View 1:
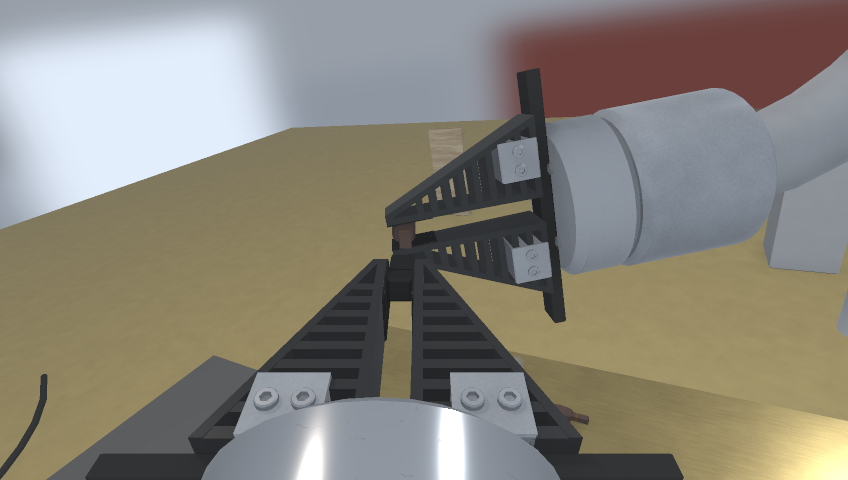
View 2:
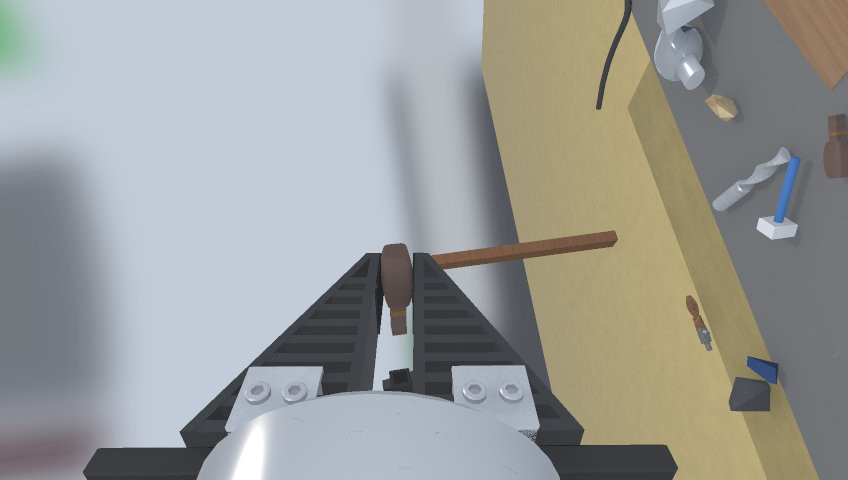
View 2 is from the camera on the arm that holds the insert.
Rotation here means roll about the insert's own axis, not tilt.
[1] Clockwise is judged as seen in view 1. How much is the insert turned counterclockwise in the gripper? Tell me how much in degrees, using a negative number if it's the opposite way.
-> -11
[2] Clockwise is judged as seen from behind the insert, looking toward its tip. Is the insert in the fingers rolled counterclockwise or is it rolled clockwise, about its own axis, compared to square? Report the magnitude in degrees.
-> 11 degrees counterclockwise
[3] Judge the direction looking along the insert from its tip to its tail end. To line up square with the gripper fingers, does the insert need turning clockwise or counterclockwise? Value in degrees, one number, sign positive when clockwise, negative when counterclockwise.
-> -11
